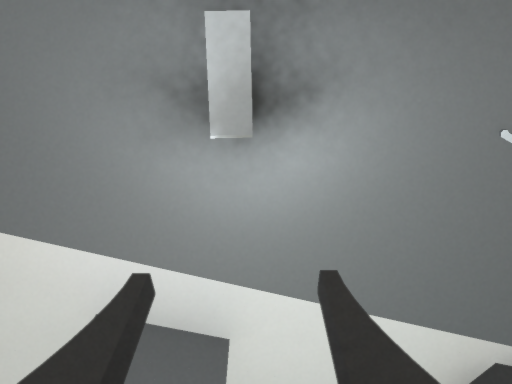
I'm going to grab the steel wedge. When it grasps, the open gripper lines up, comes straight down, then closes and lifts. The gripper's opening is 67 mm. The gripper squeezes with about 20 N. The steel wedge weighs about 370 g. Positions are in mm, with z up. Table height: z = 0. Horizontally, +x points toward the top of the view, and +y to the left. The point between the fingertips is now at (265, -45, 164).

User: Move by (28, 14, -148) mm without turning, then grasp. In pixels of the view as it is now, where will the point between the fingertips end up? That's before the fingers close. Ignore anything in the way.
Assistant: (227, 114)

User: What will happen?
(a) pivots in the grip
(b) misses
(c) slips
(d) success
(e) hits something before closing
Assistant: d

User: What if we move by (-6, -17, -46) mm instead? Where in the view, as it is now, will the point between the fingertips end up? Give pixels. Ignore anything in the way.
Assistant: (271, 225)

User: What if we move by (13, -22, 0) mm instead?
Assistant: (291, 257)
